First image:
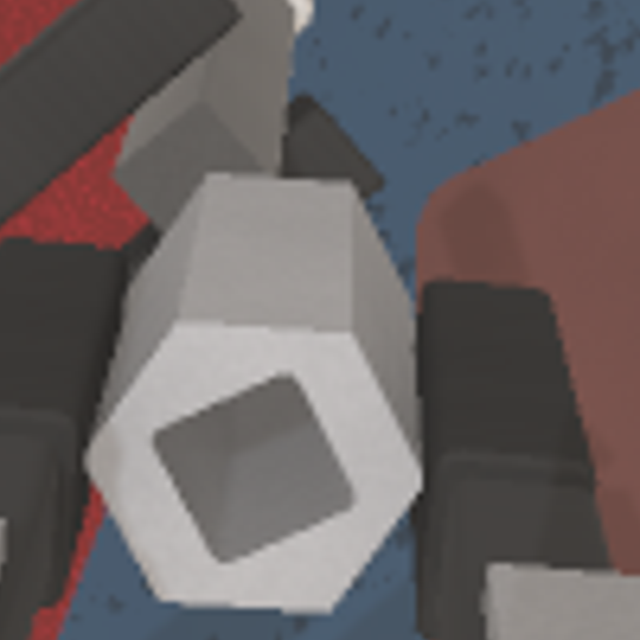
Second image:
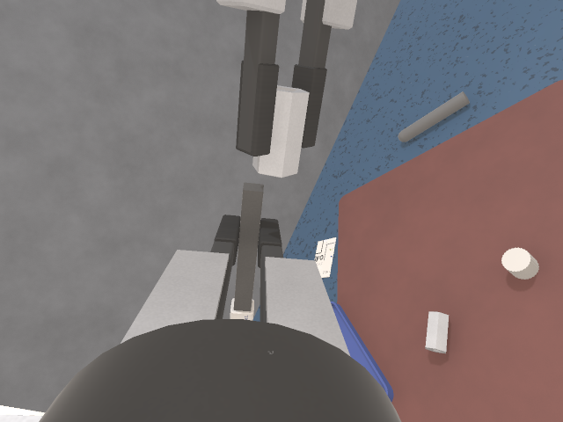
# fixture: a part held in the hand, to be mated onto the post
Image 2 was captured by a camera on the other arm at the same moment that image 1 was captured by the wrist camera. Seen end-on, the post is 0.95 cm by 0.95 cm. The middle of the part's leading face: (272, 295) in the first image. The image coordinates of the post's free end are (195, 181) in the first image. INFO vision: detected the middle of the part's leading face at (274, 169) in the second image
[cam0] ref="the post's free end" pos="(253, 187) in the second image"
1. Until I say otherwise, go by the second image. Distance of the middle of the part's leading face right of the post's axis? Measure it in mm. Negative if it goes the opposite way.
9
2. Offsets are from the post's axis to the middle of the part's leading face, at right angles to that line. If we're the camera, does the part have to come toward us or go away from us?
toward us
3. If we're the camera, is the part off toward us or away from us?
away from us
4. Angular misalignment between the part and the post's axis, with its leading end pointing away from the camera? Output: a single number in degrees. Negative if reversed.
0
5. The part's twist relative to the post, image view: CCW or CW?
CW
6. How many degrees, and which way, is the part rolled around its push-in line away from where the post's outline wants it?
14° clockwise.
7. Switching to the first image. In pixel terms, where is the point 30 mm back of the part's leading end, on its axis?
(257, 437)
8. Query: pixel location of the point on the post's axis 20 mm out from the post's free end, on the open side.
(178, 254)
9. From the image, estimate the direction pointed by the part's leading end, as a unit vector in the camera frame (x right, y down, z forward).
[-0.04, -0.26, 0.96]
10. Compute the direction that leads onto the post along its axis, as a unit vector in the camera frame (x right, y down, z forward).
[-0.04, -0.26, 0.96]
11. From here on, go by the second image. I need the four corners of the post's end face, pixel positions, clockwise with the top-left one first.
(243, 182), (263, 184), (263, 191), (242, 189)
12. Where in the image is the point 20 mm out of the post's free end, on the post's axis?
(257, 145)
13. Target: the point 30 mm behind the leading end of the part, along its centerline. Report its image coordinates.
(282, 102)
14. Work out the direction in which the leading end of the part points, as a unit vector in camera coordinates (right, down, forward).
[-0.12, 0.90, 0.43]
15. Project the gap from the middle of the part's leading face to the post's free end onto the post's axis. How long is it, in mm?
9 mm
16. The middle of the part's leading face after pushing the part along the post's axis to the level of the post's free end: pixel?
(272, 188)
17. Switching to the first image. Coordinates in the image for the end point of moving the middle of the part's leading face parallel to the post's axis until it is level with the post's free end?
(275, 259)
